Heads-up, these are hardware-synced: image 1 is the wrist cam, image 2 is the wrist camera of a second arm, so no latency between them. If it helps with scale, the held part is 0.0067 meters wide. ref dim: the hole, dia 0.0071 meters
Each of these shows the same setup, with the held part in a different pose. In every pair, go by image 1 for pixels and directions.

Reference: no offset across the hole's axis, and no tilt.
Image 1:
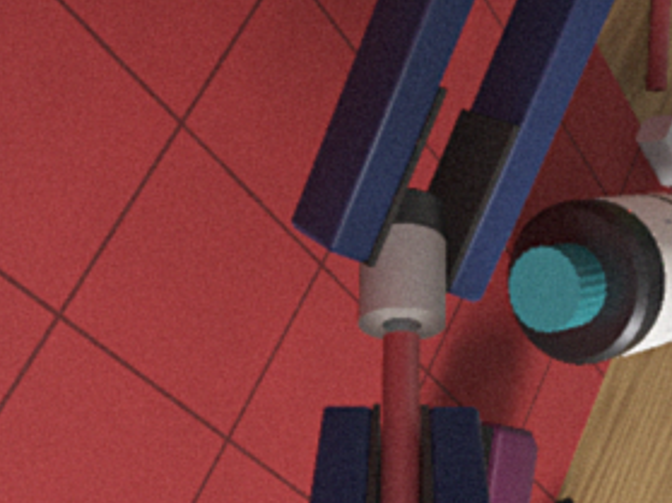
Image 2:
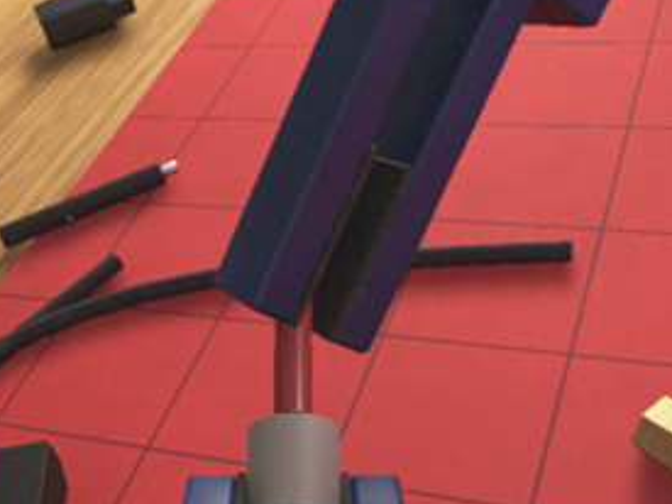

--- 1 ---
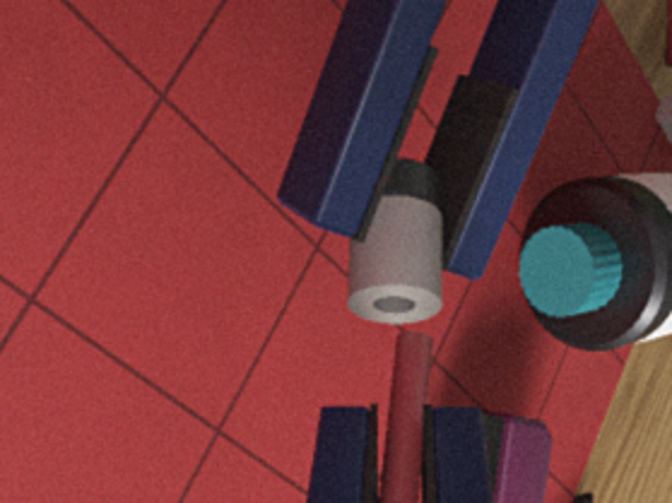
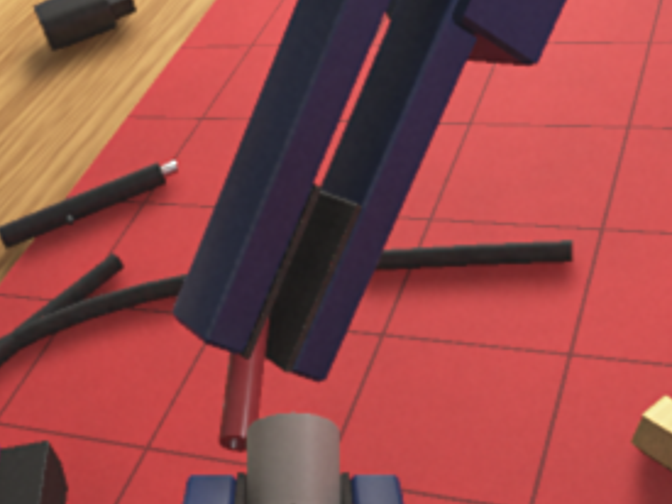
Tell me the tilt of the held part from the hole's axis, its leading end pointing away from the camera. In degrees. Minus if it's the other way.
0
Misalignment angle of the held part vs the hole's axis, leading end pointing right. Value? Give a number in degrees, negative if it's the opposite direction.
5
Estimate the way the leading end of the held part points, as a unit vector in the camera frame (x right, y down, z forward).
[0.10, -0.94, 0.33]

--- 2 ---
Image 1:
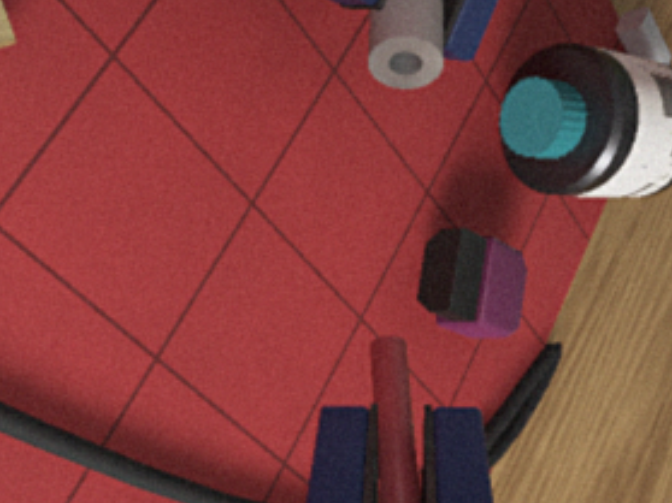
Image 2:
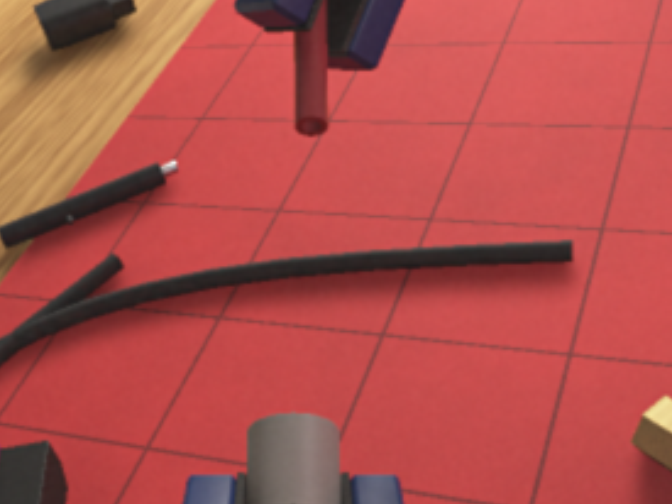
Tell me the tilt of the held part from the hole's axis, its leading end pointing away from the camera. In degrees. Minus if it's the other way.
6
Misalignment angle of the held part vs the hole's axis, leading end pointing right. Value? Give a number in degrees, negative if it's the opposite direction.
-5
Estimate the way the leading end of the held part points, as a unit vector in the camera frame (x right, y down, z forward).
[-0.07, -0.88, 0.46]

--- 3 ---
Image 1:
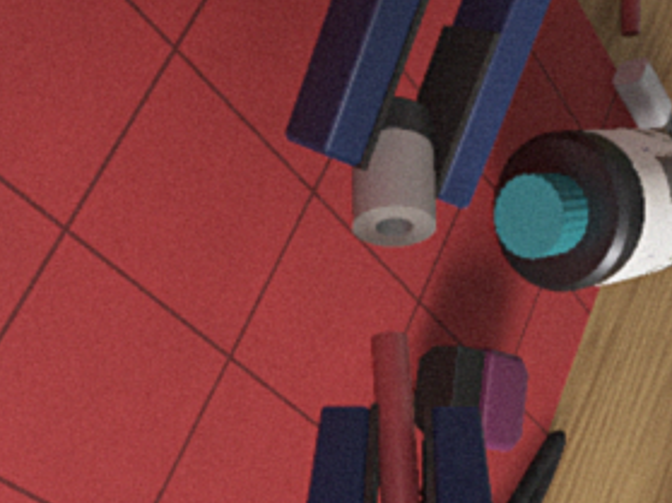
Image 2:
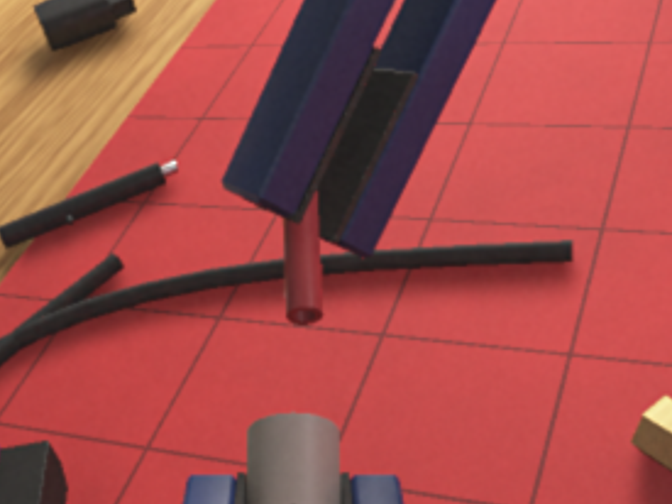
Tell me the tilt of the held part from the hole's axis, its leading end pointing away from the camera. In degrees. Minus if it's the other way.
0
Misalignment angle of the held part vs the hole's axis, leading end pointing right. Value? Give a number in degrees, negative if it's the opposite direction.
-2
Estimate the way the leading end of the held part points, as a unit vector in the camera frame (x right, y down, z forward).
[-0.07, -0.94, 0.32]

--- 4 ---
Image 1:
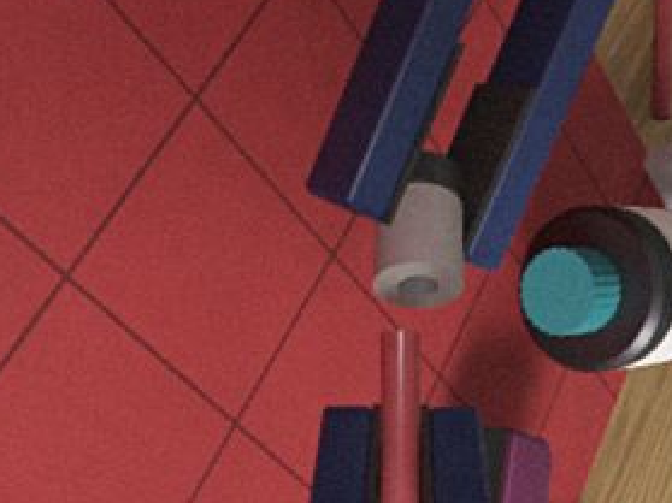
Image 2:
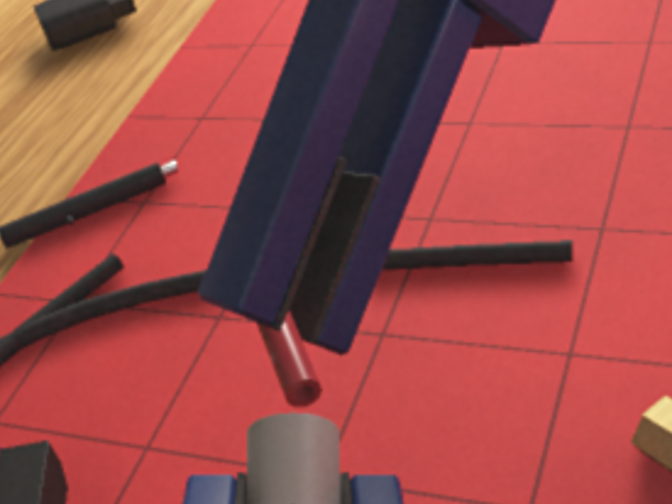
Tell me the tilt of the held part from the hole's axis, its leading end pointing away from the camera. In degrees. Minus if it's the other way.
-25
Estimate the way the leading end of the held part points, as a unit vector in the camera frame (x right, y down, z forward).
[0.00, -1.00, -0.01]
